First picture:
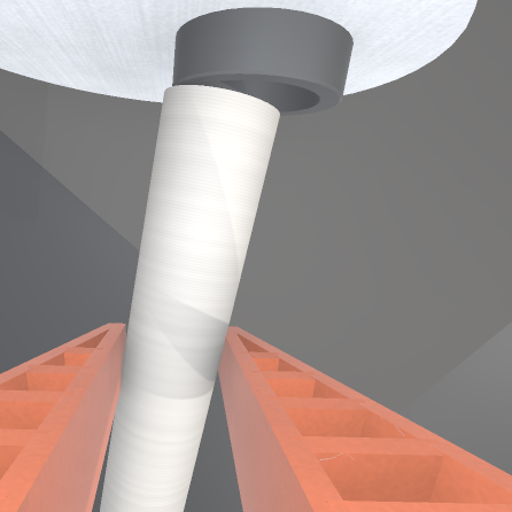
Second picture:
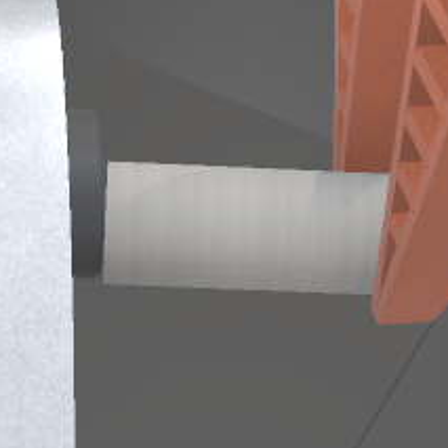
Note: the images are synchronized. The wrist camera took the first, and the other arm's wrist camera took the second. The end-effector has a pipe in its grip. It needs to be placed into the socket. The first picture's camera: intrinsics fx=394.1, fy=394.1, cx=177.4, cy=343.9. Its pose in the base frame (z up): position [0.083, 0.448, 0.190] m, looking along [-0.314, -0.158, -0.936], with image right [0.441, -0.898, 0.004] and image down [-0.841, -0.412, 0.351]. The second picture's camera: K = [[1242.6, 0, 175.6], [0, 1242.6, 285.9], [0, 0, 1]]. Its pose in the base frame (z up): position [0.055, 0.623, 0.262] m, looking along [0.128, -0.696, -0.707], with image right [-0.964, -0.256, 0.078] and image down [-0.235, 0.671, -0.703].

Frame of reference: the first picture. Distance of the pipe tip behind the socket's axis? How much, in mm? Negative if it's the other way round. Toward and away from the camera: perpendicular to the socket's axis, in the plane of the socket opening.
1.1
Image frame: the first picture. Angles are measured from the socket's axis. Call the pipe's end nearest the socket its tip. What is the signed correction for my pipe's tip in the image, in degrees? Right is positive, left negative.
-5.8°
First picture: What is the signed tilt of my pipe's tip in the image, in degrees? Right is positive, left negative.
5.8°
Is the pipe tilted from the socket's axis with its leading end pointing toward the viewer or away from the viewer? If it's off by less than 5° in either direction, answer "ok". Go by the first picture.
ok
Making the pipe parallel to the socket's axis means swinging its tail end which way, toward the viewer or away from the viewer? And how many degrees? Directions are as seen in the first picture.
Away, 1.4°
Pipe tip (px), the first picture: (221, 105)
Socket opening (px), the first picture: (254, 98)
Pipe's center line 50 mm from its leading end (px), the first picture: (176, 331)
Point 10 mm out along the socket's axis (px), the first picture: (247, 153)
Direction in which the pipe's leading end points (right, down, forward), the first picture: [0.19, -0.92, -0.33]
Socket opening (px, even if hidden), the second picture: (96, 194)
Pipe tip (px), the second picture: (105, 223)
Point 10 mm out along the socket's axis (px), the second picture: (146, 194)
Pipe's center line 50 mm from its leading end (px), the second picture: (356, 233)
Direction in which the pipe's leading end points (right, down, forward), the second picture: [-1.00, -0.04, -0.05]
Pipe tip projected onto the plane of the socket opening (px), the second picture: (98, 223)
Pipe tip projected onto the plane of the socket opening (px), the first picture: (222, 97)
